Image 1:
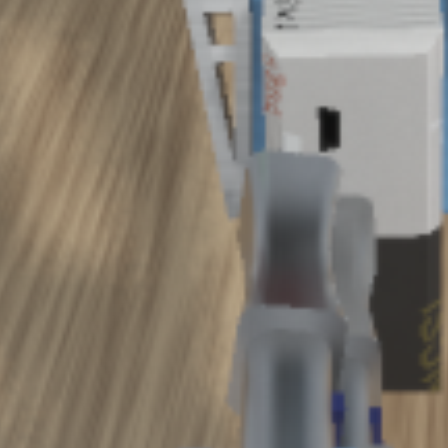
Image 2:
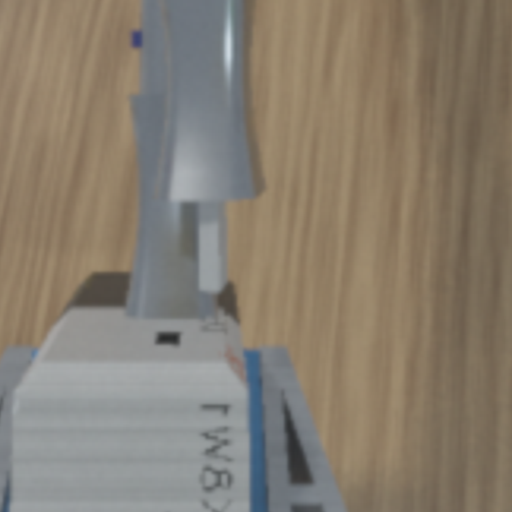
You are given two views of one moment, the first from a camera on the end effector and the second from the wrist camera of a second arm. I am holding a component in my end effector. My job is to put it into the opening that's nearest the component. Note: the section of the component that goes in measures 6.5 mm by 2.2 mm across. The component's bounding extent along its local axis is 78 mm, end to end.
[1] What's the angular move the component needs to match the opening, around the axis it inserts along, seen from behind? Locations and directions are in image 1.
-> 9 degrees counterclockwise
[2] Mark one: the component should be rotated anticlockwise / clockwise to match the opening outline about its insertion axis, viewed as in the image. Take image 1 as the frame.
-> anticlockwise
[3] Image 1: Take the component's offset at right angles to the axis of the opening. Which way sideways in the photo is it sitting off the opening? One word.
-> left
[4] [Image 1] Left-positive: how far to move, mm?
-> -4.9 mm
